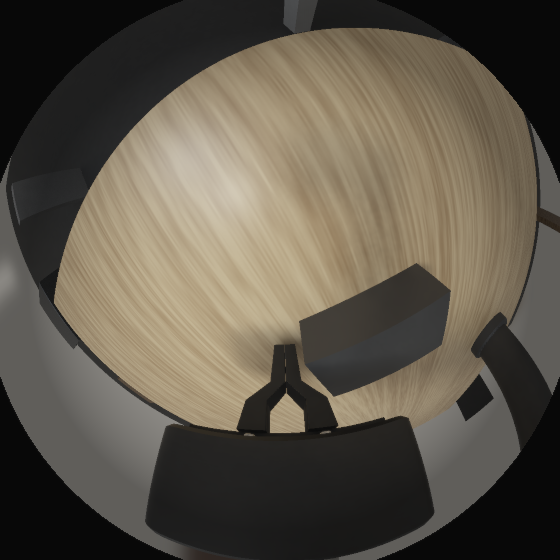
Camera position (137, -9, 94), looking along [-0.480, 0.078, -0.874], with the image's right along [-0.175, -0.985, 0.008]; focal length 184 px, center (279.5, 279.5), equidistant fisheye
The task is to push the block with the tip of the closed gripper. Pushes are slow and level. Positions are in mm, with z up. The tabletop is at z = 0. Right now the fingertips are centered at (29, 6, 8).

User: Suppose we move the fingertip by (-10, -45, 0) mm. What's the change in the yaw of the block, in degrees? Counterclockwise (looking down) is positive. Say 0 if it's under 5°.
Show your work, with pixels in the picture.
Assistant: The push goes from (284, 352) to (343, 350).
In the picture, it goes mostly right.
The center of mass is at (378, 336). Projected to the push's height, it's at (373, 326).
The push's line passes below the center of mass.
Pushing right, below the center of mass, turns it counterclockwise.
Answer: 14
